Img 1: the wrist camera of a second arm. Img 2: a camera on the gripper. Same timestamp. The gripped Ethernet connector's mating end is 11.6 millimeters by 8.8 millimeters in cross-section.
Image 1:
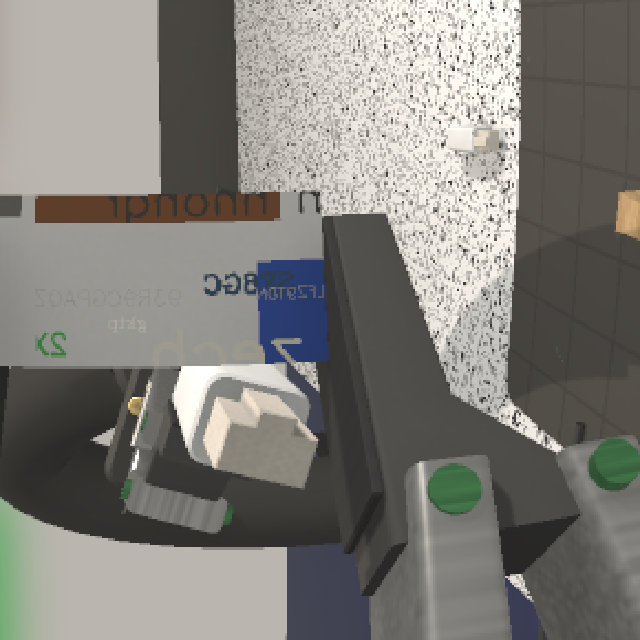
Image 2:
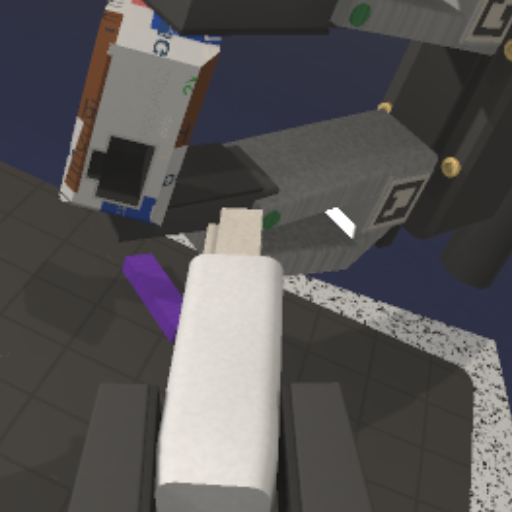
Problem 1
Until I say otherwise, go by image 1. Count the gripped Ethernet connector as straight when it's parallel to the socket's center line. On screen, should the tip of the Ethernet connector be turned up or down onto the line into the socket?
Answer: up

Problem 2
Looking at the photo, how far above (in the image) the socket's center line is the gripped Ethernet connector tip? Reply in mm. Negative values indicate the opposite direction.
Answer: -21

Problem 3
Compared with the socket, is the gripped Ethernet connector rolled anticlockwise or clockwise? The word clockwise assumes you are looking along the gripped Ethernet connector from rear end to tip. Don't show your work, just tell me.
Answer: Anticlockwise

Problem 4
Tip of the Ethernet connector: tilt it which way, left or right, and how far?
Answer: 2.5° to the left

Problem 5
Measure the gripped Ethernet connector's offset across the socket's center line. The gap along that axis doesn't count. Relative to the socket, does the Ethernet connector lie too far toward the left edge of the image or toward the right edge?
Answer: It lies too far toward the right edge.

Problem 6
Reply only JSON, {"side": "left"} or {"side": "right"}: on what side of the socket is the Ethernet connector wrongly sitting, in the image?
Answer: {"side": "right"}
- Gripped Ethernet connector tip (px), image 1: (267, 455)
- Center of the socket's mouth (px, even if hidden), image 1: (213, 286)
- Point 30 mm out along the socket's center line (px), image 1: (202, 290)
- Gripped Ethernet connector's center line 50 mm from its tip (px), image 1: (221, 383)
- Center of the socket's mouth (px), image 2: (124, 172)
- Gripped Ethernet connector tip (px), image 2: (241, 237)
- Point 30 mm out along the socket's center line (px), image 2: (101, 302)
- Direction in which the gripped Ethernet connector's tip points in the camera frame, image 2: [0.06, -0.55, 0.83]
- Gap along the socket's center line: 1 mm
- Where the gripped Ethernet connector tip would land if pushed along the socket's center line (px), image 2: (241, 232)
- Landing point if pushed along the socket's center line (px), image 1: (268, 457)
